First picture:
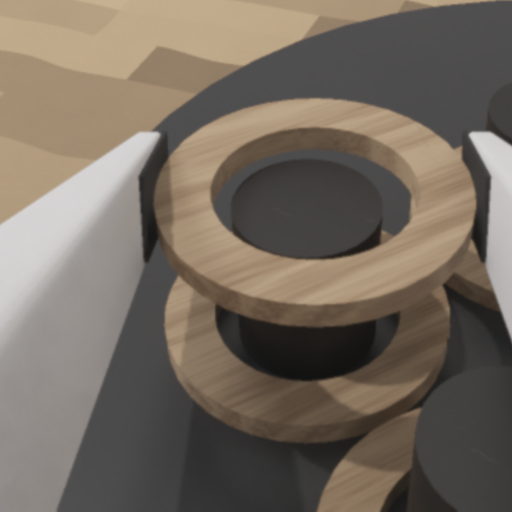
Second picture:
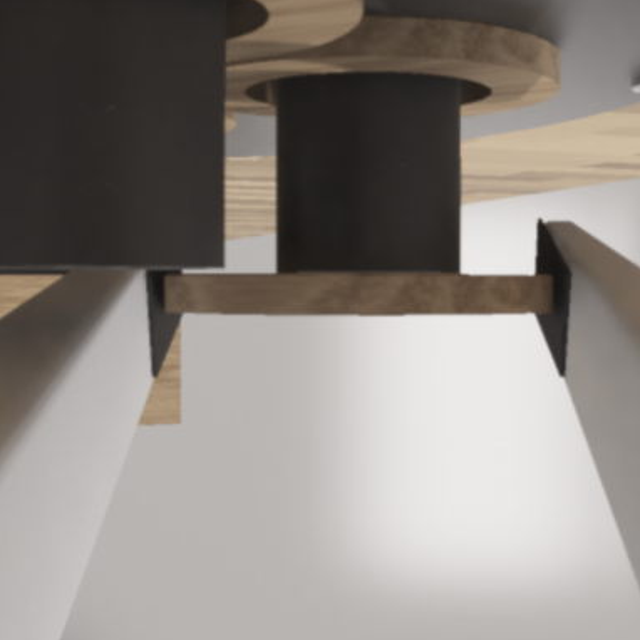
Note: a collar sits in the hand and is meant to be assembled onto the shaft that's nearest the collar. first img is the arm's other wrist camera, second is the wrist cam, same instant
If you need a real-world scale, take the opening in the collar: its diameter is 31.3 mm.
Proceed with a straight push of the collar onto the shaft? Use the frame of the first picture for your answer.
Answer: Yes. It's lined up and straight, so slide it straight on.
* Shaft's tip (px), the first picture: (306, 205)
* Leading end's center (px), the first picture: (314, 210)
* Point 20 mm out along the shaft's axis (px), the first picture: (306, 96)
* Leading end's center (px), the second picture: (358, 274)
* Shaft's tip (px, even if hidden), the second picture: (368, 273)
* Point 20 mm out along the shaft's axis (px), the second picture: (368, 432)
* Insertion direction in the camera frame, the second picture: [0.00, -1.00, 0.02]
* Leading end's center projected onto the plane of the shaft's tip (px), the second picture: (358, 273)
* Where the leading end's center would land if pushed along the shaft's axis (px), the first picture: (314, 211)

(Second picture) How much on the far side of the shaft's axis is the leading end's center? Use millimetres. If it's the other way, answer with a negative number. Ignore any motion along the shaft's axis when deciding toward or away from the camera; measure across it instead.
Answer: -2

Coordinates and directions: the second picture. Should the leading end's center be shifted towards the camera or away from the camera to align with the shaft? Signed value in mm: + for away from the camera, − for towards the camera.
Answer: 2
